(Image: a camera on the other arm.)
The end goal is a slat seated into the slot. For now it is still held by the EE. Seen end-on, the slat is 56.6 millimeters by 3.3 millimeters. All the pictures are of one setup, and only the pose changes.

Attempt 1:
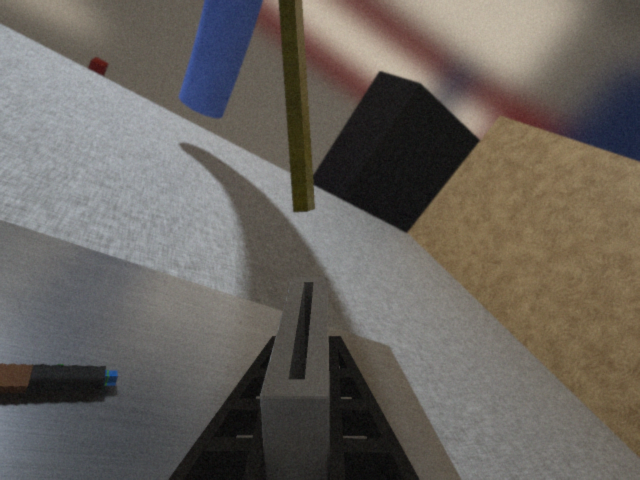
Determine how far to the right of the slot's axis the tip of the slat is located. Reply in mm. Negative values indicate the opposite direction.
+1.4

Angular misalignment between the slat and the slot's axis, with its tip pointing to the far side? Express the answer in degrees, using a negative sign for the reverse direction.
-9

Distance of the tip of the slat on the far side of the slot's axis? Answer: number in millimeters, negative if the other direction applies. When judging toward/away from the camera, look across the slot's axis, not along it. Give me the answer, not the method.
+8.0
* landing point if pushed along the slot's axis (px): x=308, y=305
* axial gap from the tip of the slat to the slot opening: 31.7 mm

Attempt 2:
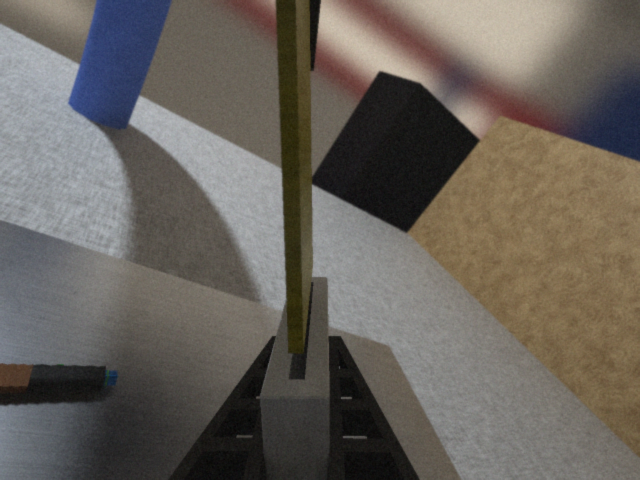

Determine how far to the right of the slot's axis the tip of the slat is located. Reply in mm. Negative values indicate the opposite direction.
0.0

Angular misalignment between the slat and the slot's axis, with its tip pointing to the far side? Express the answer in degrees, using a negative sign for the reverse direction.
0

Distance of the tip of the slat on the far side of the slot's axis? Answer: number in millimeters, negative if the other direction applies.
0.0
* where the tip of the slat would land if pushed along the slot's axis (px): x=304, y=317
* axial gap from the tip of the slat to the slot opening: 6.4 mm

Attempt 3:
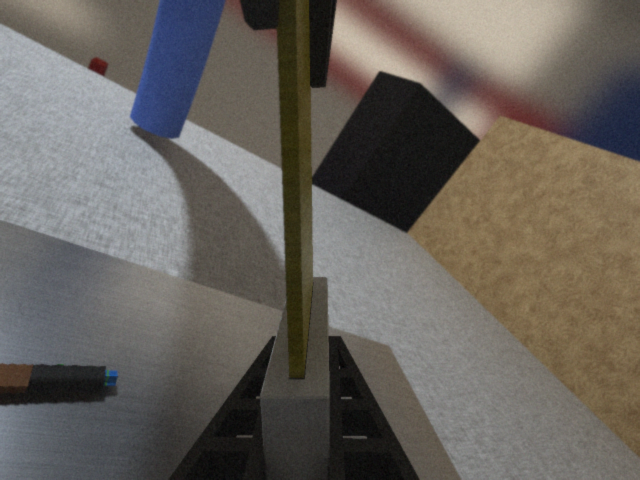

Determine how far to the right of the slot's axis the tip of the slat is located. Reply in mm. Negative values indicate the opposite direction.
0.0

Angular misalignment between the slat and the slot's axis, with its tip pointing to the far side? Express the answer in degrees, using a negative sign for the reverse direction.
0

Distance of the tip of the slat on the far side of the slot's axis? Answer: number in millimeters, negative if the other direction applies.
+0.1
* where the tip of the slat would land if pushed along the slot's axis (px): x=304, y=317
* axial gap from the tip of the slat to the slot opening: 0.2 mm

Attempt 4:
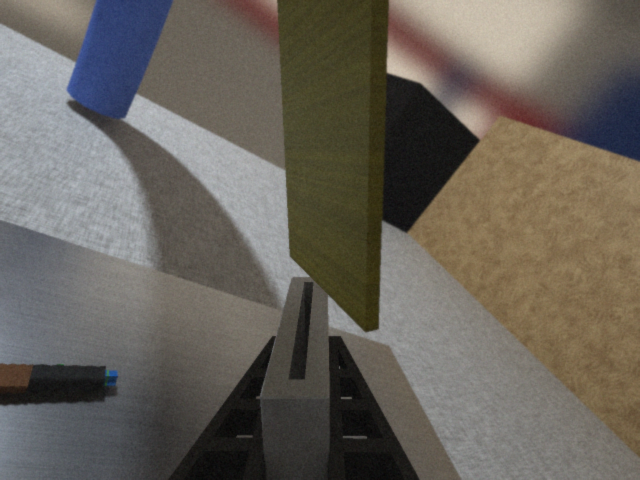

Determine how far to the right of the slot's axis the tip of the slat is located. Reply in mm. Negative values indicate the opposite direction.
+5.6

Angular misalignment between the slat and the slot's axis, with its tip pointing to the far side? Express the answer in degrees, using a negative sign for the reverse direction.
+1

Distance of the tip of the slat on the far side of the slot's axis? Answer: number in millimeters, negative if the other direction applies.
-1.0
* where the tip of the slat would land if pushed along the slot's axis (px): x=322, y=318
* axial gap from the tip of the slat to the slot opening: 11.3 mm

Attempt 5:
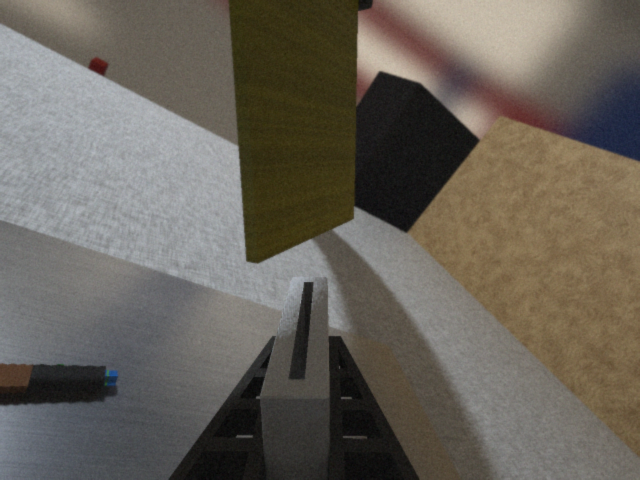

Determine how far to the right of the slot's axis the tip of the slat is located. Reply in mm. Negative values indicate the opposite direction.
+2.9

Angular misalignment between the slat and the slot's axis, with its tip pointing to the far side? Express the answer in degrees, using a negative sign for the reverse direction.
0

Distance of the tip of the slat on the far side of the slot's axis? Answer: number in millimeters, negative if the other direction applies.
+4.8
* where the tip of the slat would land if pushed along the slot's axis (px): x=313, y=309
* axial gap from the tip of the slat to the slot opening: 24.5 mm

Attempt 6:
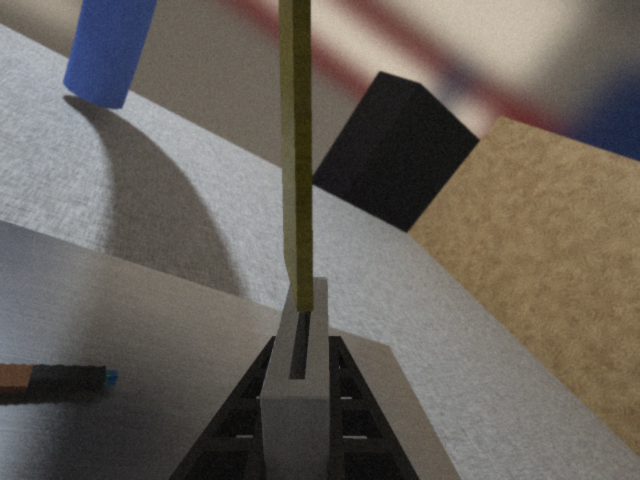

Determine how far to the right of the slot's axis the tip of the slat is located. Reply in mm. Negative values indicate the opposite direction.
-2.7

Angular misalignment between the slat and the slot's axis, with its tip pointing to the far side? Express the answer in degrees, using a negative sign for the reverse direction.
-7

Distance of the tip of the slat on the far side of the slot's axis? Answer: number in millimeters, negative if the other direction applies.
-1.7
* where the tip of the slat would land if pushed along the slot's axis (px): x=295, y=320
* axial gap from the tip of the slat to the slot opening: 13.8 mm

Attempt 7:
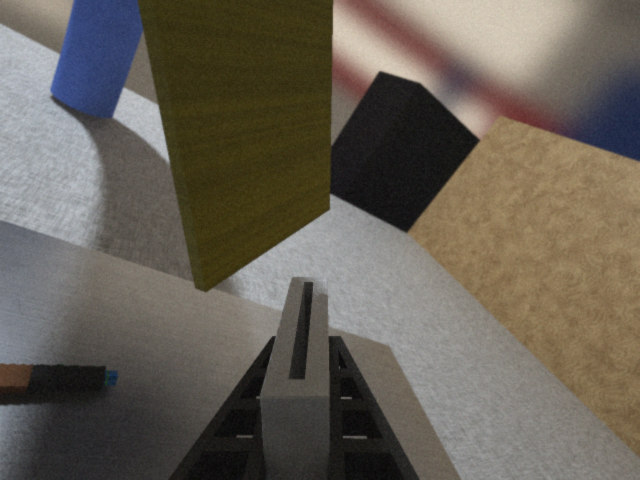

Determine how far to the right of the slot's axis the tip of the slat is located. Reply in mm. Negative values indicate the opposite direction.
-7.1

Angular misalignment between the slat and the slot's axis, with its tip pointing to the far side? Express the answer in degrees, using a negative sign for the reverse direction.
+11

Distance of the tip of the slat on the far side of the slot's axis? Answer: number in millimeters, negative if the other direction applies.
-0.2
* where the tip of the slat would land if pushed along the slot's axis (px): x=281, y=319
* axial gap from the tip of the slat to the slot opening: 24.6 mm

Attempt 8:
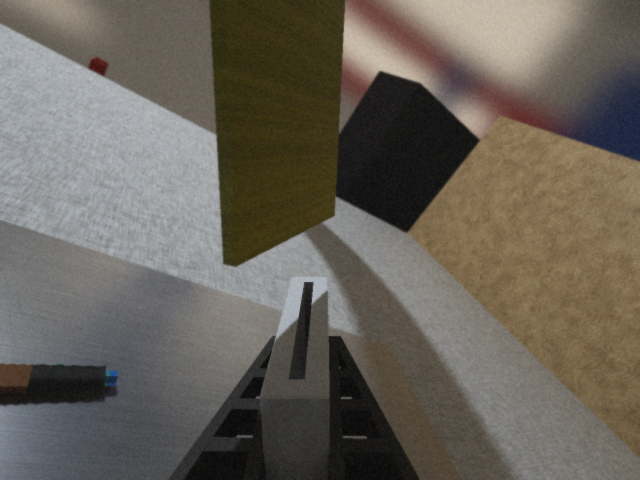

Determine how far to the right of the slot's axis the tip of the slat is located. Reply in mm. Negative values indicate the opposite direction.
-2.7

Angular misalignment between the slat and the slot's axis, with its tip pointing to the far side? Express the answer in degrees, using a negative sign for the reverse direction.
+2
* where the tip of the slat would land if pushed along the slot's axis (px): x=295, y=317
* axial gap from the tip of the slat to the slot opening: 26.2 mm
